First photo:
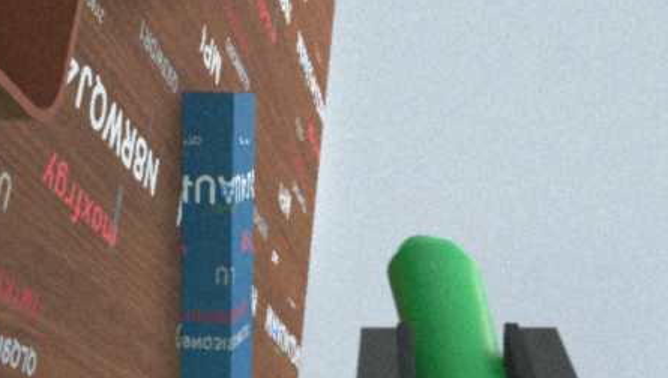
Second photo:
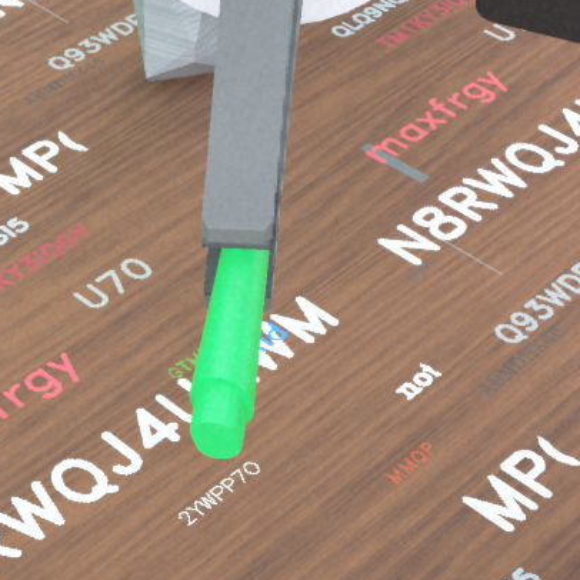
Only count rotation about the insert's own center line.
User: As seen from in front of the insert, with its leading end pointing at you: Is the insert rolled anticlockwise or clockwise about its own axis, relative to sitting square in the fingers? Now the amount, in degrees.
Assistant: anticlockwise, 14°
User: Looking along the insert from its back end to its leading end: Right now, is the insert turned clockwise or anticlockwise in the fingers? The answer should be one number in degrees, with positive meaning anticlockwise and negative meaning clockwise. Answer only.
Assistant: -14
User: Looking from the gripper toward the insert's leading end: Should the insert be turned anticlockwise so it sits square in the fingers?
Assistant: yes
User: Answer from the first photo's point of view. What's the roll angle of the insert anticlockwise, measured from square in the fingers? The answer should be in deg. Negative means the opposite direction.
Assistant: -14
